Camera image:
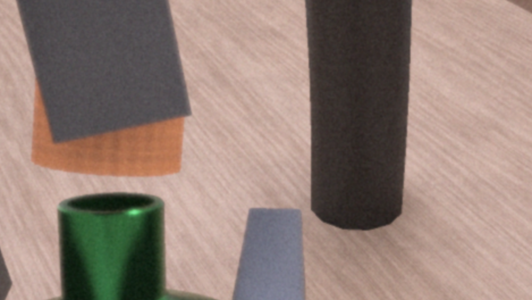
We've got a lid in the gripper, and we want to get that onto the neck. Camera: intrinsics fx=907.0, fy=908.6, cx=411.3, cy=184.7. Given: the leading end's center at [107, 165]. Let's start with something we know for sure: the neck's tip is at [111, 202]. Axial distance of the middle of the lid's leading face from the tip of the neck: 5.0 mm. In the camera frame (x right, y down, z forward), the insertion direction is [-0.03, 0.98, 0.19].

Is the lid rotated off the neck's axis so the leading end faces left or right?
Left
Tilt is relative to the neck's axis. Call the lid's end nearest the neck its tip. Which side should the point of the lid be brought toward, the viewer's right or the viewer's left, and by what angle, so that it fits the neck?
The viewer's right, 5°
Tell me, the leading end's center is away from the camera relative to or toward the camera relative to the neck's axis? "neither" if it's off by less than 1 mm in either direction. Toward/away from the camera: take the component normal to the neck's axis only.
Away
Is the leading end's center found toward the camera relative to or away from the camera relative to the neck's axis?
Away
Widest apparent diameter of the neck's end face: 107 px
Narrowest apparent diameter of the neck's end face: 21 px
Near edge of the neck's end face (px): [111, 213]
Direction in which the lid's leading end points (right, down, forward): [-0.11, 0.98, 0.14]
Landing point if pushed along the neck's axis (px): [108, 196]
